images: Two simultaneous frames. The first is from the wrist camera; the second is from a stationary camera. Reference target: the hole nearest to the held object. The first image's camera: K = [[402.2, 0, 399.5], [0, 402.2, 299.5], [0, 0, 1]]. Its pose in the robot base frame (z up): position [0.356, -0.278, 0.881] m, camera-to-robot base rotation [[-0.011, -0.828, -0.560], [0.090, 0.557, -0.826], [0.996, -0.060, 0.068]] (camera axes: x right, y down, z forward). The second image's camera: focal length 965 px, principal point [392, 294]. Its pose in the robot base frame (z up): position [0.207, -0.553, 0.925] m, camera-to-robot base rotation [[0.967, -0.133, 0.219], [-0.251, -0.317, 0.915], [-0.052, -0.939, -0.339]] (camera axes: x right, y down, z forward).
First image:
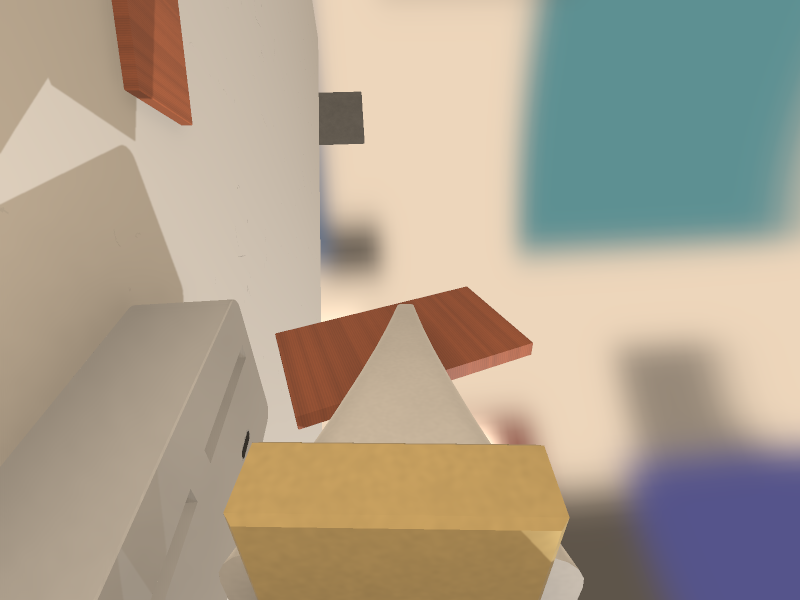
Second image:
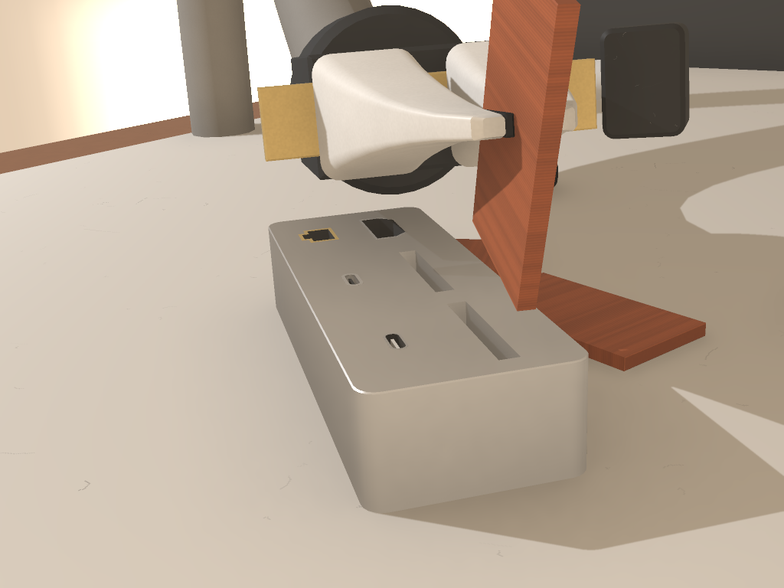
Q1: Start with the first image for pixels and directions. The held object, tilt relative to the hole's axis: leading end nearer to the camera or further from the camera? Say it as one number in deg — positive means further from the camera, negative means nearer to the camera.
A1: -12
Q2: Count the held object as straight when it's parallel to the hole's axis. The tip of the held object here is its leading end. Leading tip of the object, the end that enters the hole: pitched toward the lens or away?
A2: Toward the lens
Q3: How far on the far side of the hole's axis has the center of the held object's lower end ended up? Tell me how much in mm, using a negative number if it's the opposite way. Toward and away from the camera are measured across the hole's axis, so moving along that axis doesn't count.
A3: -3
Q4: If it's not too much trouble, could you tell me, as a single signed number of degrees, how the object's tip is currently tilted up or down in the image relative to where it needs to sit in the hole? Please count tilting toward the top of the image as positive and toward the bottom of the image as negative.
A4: -12°
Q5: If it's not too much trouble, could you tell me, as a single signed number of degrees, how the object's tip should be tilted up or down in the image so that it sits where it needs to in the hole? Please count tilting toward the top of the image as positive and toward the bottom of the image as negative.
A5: +12°
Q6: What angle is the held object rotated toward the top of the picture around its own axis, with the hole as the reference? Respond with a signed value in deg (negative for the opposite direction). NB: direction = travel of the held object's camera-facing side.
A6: 3
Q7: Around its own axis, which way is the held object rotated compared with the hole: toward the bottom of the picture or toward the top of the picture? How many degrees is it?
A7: 3° up
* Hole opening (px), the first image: [228, 396]
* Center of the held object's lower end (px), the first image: [285, 375]
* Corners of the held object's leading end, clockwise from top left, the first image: [274, 333], [277, 344], [298, 430], [295, 417]
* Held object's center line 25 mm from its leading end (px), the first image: [373, 350]
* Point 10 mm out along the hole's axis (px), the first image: [266, 393]
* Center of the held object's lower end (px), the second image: [502, 263]
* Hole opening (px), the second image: [480, 328]
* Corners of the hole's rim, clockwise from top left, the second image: [446, 303], [465, 301], [520, 356], [498, 360]
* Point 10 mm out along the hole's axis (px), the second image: [480, 287]
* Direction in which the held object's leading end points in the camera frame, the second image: [-0.03, 0.80, 0.59]
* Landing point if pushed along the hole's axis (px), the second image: [502, 327]
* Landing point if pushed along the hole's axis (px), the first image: [224, 380]
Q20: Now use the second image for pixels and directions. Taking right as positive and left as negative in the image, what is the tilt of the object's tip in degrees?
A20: -6°
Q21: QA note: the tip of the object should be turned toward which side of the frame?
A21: Right
